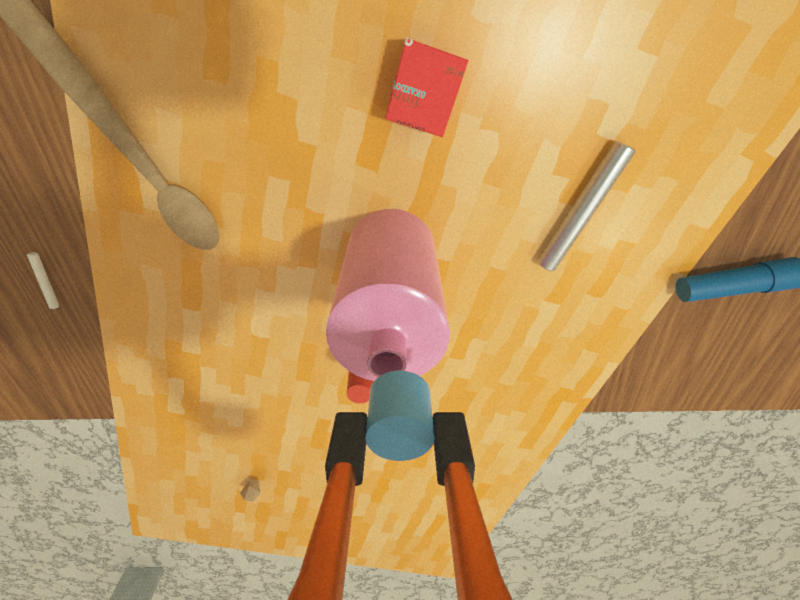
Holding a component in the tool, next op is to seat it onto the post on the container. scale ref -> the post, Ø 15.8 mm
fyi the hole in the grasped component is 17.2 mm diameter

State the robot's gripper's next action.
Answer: Shift the component 0.005 m left and 0.001 m towards the camera. Then slide it straight on.

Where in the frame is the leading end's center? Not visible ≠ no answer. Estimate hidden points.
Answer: (400,392)

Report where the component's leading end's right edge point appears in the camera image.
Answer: (430,393)

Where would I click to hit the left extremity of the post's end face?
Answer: (366,364)

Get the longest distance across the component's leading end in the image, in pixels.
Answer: 60

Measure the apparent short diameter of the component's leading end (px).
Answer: 43

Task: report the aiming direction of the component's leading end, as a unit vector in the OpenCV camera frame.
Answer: [0.00, -0.53, 0.85]

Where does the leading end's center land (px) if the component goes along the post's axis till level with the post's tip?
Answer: (400,367)

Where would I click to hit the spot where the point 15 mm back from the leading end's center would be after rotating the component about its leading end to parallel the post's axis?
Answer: (400,425)
